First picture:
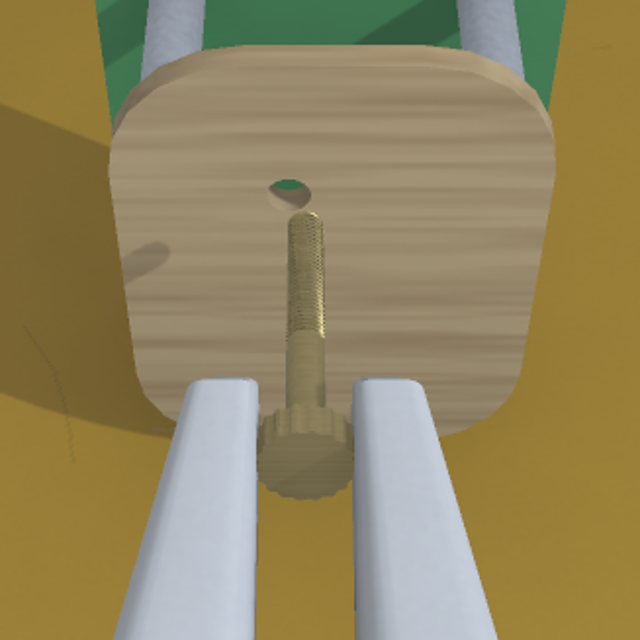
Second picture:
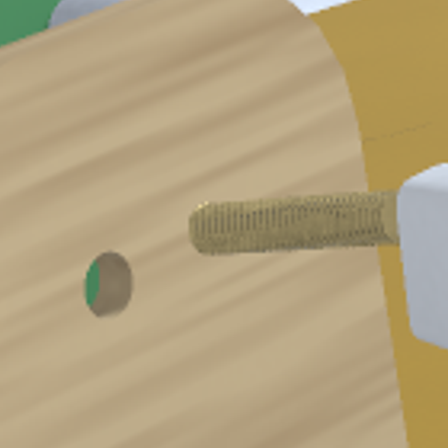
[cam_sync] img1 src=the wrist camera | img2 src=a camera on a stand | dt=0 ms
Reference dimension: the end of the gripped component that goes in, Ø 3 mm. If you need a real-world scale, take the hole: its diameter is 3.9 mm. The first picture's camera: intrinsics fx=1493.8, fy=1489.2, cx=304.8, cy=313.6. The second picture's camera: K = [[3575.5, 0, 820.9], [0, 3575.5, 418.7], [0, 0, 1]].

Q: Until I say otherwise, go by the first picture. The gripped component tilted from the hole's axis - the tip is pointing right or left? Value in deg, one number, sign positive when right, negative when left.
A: 0
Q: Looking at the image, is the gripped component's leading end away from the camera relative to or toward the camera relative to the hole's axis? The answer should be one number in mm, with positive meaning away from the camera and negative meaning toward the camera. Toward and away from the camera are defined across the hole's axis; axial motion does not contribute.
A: -4
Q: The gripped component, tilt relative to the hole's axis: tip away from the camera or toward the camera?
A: away
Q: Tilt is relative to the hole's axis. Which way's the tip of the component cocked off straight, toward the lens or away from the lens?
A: Away
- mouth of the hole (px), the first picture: (288, 195)
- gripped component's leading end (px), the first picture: (305, 224)
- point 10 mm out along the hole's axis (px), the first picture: (287, 280)
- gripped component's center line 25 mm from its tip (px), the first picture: (305, 444)
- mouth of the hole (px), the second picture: (108, 285)
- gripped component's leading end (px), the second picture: (205, 229)
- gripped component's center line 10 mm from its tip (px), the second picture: (336, 220)
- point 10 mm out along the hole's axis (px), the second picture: (239, 301)
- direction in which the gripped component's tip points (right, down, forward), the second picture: [-0.82, 0.02, 0.58]
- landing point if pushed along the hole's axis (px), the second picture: (116, 219)
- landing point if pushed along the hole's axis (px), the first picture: (305, 166)
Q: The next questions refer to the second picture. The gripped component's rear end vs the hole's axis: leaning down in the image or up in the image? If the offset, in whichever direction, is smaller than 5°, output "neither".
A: up
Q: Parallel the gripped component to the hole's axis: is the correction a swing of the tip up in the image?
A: yes
